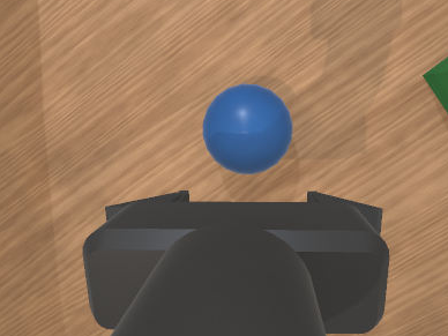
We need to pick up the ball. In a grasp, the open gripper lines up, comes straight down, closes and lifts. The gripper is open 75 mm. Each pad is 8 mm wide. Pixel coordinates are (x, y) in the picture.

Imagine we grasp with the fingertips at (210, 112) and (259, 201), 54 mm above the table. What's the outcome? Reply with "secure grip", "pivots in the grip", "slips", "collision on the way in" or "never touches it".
collision on the way in
